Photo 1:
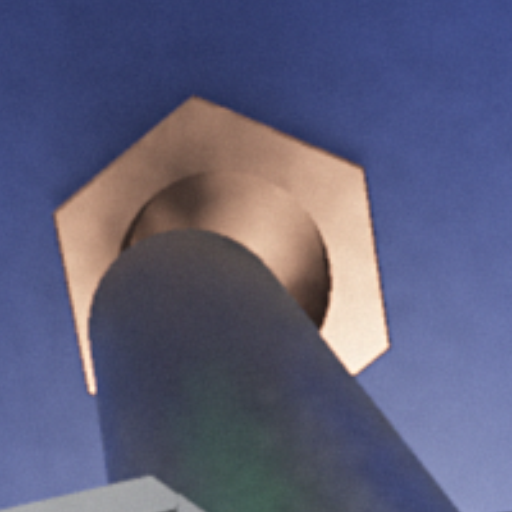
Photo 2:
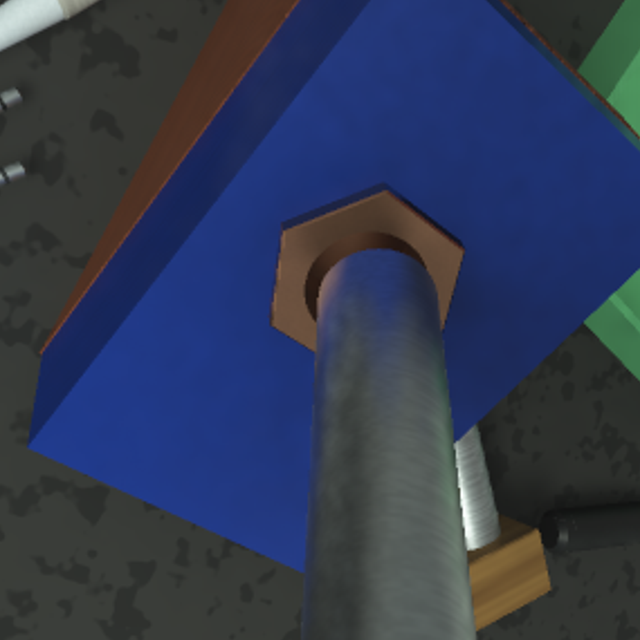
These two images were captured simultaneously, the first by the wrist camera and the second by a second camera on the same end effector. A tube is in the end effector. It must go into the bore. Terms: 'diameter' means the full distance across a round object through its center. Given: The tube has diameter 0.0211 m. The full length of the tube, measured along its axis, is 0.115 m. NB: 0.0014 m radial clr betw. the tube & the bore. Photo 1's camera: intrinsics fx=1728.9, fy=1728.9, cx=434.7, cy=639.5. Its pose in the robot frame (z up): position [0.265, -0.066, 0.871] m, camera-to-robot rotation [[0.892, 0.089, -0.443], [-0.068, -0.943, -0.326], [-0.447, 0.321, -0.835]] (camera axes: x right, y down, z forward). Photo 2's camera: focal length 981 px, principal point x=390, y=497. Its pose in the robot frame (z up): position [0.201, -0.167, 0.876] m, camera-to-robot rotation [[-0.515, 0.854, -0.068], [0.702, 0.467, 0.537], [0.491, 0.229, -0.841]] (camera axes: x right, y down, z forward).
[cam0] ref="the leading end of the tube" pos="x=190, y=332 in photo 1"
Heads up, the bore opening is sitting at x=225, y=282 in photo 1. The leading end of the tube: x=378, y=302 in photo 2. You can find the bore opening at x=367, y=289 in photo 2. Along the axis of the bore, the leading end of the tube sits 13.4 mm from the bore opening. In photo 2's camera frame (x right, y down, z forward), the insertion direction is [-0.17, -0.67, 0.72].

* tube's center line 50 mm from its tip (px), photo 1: x=243, y=457
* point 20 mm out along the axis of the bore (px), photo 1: x=221, y=298
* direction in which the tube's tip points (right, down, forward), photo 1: [-0.21, -0.36, 0.91]
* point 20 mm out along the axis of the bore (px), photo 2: x=384, y=348
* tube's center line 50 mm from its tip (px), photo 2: x=384, y=497
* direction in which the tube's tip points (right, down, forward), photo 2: [-0.03, -0.69, 0.73]
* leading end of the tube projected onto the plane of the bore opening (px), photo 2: x=366, y=264
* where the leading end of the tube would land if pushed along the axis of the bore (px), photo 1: x=194, y=318

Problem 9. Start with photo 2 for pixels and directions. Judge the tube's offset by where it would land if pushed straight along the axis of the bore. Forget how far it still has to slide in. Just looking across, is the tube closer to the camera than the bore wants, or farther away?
closer

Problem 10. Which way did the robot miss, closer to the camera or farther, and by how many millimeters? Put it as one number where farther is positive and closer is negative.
-5.1 mm
